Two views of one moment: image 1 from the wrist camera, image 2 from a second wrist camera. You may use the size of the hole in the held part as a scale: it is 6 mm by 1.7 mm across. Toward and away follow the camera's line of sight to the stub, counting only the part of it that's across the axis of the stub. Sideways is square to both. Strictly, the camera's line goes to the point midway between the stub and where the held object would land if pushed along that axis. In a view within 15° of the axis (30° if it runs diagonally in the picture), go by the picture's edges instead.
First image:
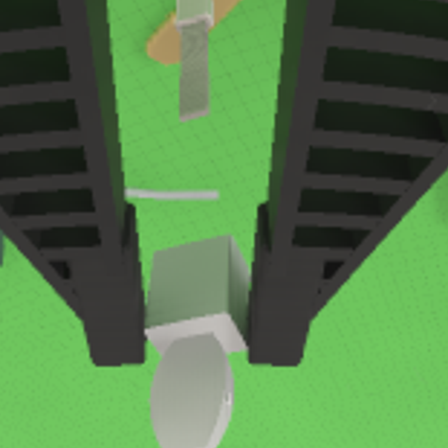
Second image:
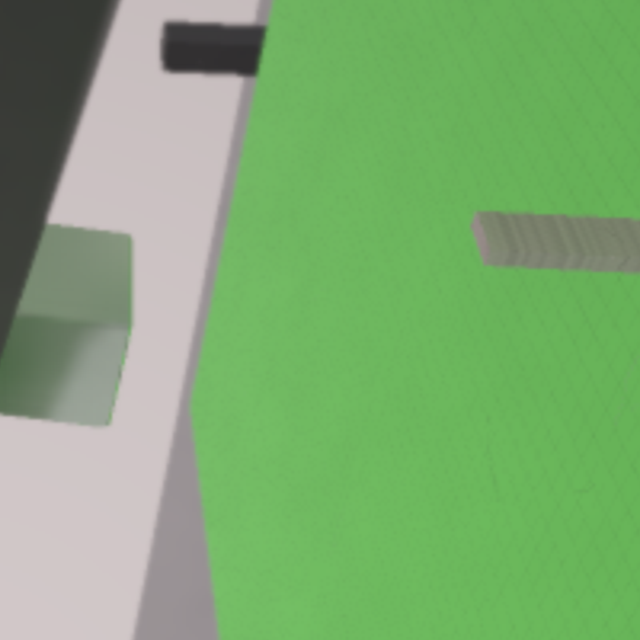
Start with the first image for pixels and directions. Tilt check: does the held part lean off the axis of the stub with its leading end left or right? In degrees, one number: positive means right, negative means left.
3
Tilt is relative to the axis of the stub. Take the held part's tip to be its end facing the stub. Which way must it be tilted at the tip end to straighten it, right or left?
left
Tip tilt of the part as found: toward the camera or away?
As found, the tip is tilted 2° away from the camera.
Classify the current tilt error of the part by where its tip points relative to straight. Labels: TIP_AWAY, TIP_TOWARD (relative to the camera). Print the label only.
TIP_AWAY
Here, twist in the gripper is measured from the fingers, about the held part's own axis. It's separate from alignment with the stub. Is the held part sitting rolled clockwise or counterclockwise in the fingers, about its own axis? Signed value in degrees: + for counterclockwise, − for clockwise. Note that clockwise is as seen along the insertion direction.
22
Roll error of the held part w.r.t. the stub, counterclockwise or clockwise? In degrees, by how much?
1° counterclockwise
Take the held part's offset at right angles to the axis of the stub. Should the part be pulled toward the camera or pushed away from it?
pulled
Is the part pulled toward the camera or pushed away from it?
pushed
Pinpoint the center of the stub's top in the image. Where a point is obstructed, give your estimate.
(194, 115)
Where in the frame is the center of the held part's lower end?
(201, 260)
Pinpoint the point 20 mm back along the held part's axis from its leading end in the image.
(195, 351)
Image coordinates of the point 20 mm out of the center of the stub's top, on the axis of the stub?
(193, 186)
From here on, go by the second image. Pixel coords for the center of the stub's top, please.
(480, 238)
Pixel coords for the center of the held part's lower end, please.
(120, 331)
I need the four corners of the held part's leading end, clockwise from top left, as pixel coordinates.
(132, 230), (132, 328), (108, 432), (110, 333)
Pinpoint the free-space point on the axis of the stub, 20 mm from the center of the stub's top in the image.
(221, 225)
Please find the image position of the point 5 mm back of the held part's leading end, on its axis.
(63, 323)
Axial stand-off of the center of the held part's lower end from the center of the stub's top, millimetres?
26.0 mm
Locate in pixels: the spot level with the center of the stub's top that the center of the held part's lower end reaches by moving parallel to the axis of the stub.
(422, 346)
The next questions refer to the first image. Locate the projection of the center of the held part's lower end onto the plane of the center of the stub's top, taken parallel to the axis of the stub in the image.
(201, 163)
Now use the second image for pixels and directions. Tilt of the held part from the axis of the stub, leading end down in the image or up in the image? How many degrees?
4° down
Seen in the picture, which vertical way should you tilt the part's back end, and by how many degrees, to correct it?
Down, 4°
